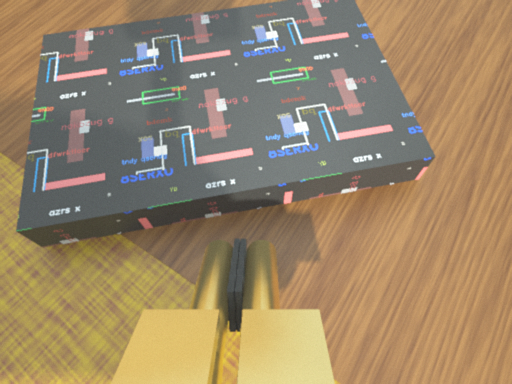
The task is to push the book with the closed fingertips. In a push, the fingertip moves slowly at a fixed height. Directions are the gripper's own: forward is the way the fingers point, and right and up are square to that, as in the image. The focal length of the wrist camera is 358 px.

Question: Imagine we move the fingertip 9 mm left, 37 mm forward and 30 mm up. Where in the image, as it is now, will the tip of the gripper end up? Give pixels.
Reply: [225, 163]

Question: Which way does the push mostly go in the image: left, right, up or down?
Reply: up

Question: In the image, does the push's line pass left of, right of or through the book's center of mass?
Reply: Through it

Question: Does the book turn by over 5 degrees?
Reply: No
